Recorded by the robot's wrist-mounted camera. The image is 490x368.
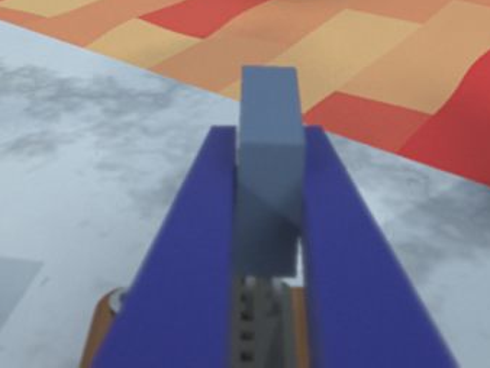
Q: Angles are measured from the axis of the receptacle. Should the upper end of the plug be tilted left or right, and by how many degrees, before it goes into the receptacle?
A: Left, 3 degrees
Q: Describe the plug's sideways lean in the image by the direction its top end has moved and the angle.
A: Right, 3°
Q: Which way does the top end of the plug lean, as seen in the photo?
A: Right
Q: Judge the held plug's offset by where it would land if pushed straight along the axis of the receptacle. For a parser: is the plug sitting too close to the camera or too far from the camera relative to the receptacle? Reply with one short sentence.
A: It is too far from the camera.
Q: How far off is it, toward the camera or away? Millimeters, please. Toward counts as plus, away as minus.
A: -4.8 mm
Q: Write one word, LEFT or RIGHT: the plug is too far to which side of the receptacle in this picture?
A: RIGHT
